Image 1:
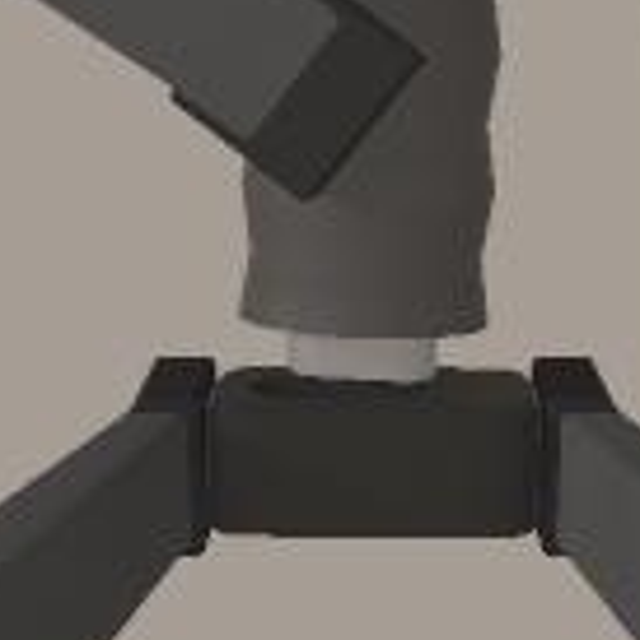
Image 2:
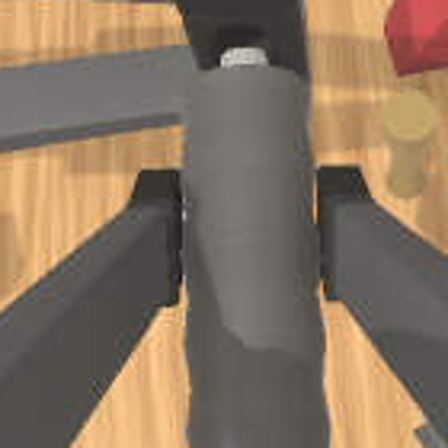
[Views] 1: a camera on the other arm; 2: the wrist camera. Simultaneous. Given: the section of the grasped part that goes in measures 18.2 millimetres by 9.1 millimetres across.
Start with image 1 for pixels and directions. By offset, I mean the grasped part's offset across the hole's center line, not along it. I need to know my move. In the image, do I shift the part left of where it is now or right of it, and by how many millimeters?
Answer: Left of it, 3.1 mm

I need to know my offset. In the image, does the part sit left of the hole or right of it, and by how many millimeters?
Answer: Right of it, 3.1 mm

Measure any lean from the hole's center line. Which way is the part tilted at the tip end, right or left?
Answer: Left

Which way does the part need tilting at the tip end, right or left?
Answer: Right

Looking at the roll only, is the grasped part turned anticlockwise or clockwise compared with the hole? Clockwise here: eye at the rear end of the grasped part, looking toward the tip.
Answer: Clockwise

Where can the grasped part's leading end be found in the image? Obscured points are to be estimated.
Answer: [361, 371]

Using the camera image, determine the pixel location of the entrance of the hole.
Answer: [335, 386]

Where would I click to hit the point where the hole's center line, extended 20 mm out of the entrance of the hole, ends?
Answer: [335, 224]

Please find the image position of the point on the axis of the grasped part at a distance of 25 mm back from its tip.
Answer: [368, 166]

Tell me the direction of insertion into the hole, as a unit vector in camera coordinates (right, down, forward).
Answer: [0.00, 0.97, 0.25]

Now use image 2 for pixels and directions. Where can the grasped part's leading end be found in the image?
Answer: [243, 66]

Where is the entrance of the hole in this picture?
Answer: [242, 50]

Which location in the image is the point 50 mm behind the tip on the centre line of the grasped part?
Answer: [253, 315]

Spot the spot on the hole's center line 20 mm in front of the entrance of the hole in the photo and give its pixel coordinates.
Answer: [243, 144]

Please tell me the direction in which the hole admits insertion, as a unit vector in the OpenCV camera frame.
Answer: [-0.03, -0.95, 0.31]

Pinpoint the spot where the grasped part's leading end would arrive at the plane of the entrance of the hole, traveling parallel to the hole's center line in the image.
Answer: [243, 57]

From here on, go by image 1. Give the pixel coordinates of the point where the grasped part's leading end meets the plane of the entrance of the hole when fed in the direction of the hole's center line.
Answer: [361, 387]
